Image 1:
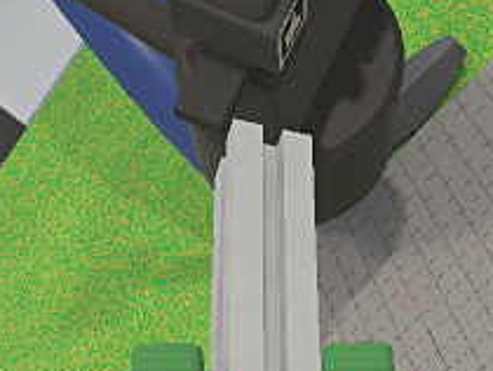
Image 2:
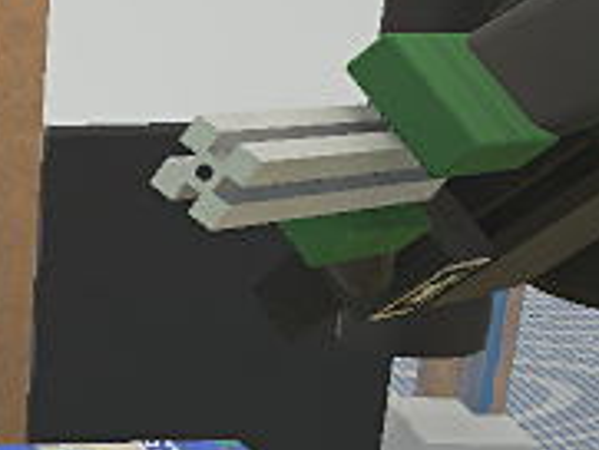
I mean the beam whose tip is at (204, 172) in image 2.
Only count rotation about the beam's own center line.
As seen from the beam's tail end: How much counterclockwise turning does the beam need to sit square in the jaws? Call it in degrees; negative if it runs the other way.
16

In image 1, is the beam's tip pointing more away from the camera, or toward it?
Away
